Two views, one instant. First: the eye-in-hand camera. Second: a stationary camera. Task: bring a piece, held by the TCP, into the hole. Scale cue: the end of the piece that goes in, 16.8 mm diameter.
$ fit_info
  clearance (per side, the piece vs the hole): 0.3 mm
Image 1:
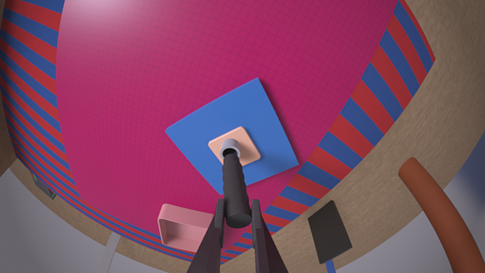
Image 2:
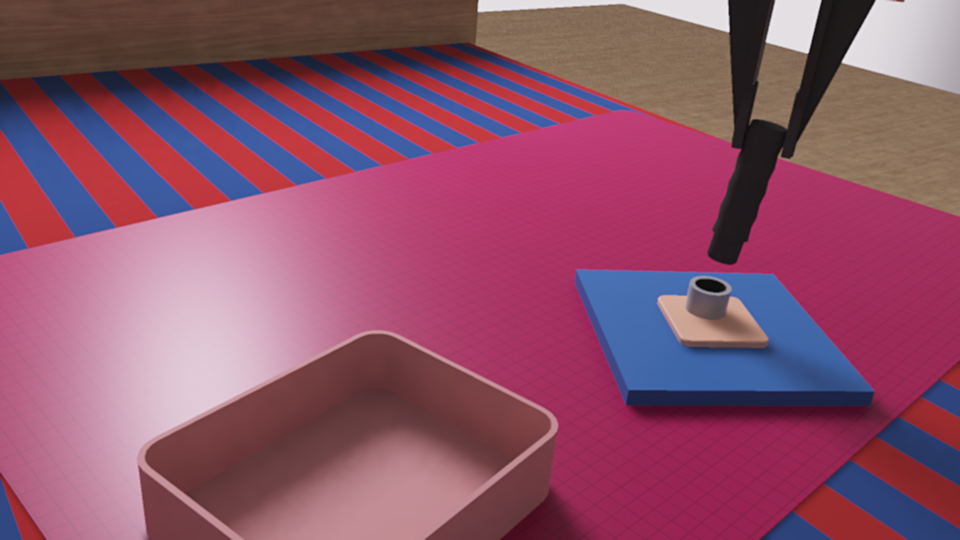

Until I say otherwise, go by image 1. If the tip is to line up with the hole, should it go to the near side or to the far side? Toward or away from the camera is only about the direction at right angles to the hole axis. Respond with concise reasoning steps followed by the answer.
Image 1: tip at [231, 160], hole at [230, 154]
Image 2: tip at [721, 258], hole at [710, 285]
Let g be the gap along the axis, d the offset away from image 1's camera, and s the offset to the right in image 1
s ≈ 1.8 mm
In image 1 it looks 6.1 mm out along the axis: 0.6 g + 0.8 d - 0.01 s = 6.1
In image 2 it looks 15.9 mm out along the axis: 0.9 g - 0.42 d - 0.07 s = 15.9
Solving: g = 15.8 mm, d = -4.2 mm
So: far side
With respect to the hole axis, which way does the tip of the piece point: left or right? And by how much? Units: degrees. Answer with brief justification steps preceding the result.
Tip at [231, 160]
50 mm back along its center line: [235, 195]
If it were straight, that would be at [228, 197]
The difference has a component of 6.6 px right
At about 1.23 px/mm, that's 6.6 / 1.23 = 5.4 mm
Its back end leans asin(5.4 / 50) = 6° that way, so its tip points left
So: left, 6°
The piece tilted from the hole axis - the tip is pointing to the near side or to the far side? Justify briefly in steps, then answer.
If it were straight, the piece would be seen about 39° from end-on
It's seen about 35° from end-on
Its back end leans 39 - 35 = 4° to the near side, so its tip points to the far side
So: far side
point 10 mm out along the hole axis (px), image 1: [229, 159]
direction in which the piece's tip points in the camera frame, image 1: [-0.13, -0.47, 0.87]
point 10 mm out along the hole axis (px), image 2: [714, 269]
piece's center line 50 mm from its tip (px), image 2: [752, 173]
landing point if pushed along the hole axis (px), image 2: [715, 283]
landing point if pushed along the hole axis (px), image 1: [231, 151]
